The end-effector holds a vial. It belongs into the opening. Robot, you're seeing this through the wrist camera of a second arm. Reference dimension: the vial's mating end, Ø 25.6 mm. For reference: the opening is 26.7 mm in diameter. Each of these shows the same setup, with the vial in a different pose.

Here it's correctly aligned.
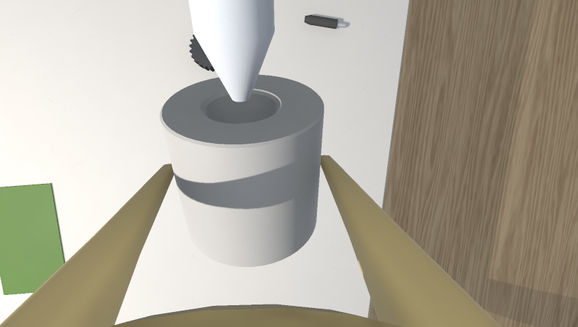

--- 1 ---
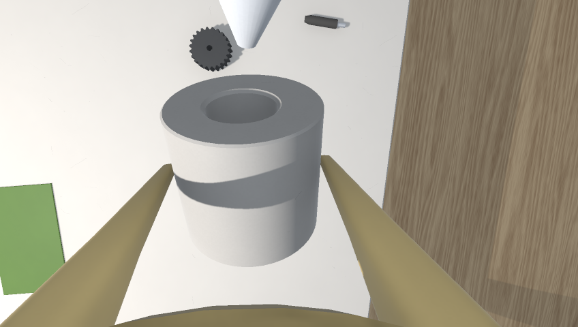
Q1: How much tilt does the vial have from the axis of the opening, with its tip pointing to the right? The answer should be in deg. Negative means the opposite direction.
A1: -6.2
